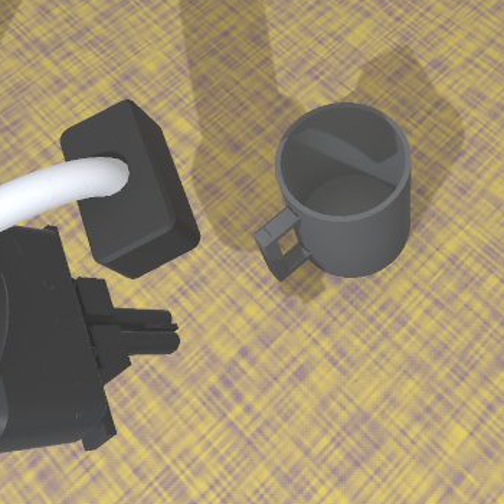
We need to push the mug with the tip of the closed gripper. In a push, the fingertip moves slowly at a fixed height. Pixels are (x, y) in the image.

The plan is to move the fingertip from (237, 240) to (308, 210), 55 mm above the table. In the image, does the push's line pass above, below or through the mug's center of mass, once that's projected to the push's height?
Through it

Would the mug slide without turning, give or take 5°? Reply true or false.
true
